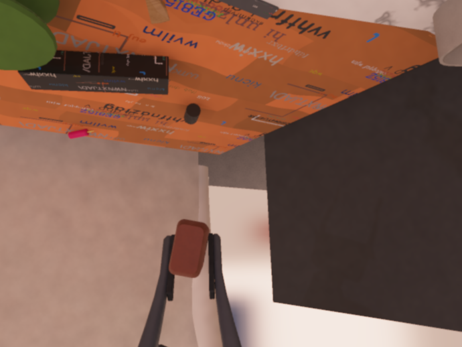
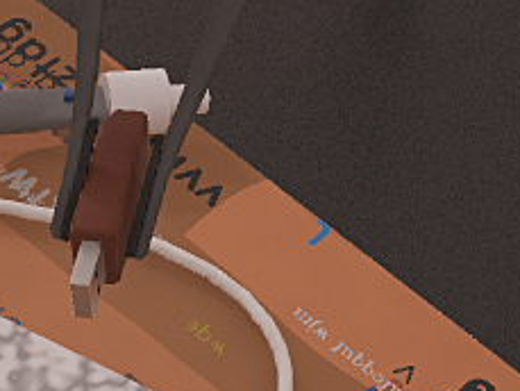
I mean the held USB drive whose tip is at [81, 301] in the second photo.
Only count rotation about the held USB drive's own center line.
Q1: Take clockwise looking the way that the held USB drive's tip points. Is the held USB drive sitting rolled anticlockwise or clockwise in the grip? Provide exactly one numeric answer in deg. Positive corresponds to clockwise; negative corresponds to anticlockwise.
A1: 13

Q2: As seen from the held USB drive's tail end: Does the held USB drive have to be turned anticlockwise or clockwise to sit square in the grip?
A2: Anticlockwise

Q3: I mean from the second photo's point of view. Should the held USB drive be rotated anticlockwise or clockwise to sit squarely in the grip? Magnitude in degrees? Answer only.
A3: 13° clockwise

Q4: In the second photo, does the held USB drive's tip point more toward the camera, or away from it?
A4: Toward

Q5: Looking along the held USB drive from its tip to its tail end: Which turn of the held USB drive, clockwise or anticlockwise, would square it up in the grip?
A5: Clockwise
